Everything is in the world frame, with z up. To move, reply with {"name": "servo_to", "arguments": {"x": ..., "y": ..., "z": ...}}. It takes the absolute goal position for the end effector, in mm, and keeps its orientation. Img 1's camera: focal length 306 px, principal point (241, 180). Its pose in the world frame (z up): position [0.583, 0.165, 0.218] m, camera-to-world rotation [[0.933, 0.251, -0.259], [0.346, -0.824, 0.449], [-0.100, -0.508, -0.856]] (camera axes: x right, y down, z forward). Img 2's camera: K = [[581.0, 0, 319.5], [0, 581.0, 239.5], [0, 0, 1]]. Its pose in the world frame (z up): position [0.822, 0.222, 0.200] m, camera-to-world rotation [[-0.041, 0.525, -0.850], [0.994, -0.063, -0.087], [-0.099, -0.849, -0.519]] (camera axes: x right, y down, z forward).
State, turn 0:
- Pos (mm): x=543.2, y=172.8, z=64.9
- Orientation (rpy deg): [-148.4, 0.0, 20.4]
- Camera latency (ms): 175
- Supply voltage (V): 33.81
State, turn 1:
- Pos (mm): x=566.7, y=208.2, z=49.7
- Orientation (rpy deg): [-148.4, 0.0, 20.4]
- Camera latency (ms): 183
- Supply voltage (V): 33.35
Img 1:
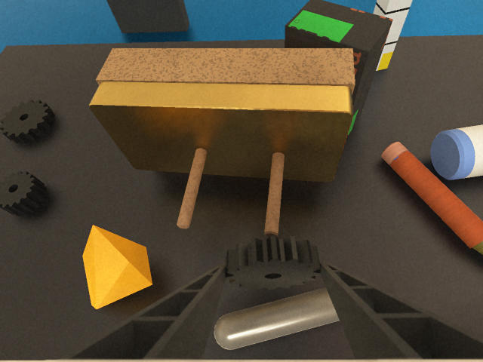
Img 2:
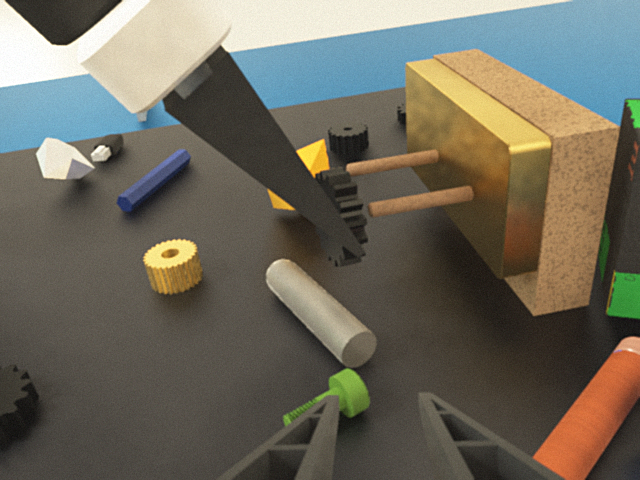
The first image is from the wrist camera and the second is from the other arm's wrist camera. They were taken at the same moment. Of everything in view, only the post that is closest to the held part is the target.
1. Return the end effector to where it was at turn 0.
{"name": "servo_to", "arguments": {"x": 543.2, "y": 172.8, "z": 64.9}}
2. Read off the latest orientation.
[-148.4, 0.0, 20.4]
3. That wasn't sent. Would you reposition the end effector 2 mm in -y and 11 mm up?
{"name": "servo_to", "arguments": {"x": 566.7, "y": 206.2, "z": 60.7}}
